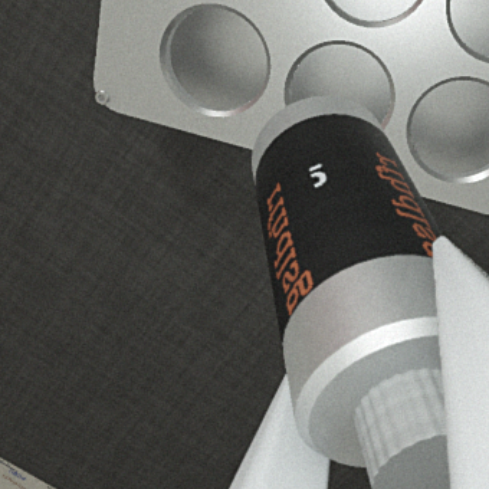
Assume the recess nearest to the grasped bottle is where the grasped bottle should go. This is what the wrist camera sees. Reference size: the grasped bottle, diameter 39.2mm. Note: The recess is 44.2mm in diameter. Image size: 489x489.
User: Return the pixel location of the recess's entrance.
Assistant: (339, 97)
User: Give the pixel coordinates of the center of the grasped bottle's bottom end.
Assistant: (319, 154)
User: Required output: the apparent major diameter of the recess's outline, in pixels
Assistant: 103 px
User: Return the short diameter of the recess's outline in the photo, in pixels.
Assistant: 99 px
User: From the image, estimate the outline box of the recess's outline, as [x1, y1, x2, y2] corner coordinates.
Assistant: [288, 45, 390, 145]
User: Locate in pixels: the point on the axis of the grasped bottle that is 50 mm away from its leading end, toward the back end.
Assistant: (360, 269)
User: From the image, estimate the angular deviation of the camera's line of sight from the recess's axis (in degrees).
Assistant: 14 degrees
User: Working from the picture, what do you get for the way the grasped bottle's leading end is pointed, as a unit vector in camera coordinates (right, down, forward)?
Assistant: [-0.24, -0.55, 0.80]
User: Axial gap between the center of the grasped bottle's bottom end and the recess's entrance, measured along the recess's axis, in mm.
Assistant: Unclear when looking along the axis: roughly 73 to 99 mm. A side view would help.
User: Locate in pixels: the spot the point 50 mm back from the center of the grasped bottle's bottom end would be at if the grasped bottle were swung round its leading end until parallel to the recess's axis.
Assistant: (289, 229)
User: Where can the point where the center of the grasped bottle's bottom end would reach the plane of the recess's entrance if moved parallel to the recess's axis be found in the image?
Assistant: (345, 90)
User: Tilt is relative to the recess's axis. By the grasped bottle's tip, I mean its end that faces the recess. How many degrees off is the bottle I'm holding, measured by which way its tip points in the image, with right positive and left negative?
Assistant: -17°
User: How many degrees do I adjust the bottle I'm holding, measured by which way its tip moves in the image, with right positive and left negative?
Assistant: 17°
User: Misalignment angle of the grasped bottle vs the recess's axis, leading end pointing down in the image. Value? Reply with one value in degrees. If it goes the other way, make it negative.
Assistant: -13
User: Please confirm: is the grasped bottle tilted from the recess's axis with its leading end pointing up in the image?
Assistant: yes
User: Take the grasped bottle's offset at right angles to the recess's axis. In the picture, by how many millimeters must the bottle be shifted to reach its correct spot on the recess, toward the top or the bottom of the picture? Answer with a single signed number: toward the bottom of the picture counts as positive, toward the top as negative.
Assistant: +3 mm
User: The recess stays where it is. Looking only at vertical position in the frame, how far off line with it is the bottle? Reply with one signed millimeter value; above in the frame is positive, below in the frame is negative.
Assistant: +3 mm
